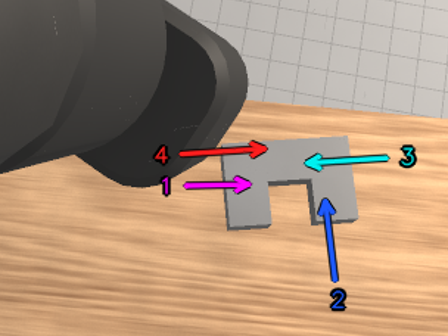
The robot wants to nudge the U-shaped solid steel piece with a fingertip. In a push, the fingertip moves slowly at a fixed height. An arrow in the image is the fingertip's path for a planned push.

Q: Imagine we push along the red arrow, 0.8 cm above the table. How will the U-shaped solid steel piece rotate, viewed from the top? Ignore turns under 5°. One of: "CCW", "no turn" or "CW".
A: CW

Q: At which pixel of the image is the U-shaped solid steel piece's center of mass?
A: (286, 179)

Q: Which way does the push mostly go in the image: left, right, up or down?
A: right

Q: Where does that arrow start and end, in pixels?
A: From (181, 154) to (263, 148)
